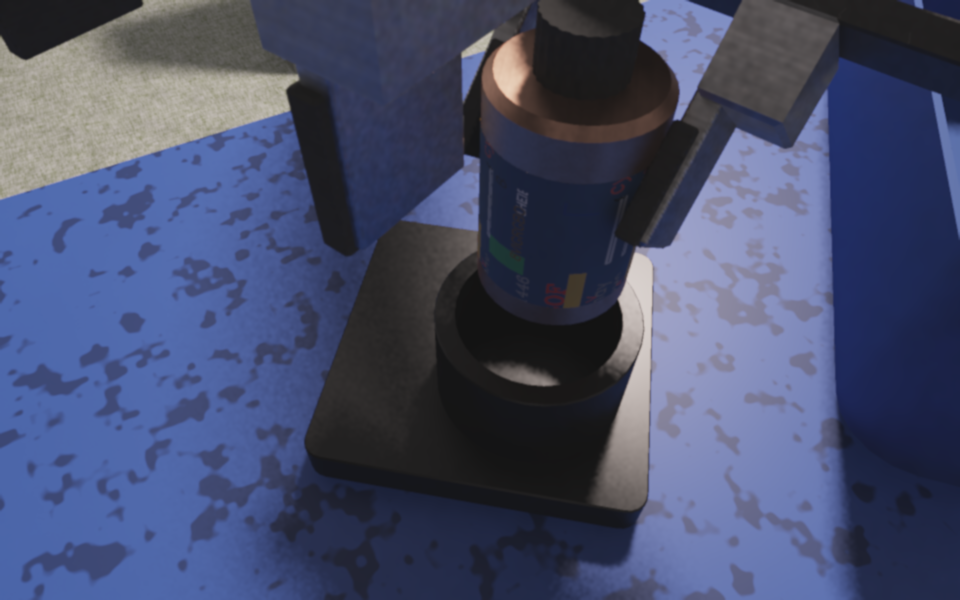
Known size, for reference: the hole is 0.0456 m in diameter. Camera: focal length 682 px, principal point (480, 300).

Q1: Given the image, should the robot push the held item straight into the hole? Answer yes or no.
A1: Yes. It's lined up and straight, so guide it straight in.
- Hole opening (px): (538, 313)
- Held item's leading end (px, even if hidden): (550, 270)
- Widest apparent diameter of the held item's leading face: 132 px
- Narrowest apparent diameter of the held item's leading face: 98 px
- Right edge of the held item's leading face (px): (616, 279)
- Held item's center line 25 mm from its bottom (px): (562, 195)
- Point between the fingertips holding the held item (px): (556, 197)
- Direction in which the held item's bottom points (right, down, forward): [-0.02, 0.62, 0.78]
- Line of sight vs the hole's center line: 37.7 degrees
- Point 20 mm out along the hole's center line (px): (545, 264)
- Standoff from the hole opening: 19.0 mm
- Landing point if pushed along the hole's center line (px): (543, 316)
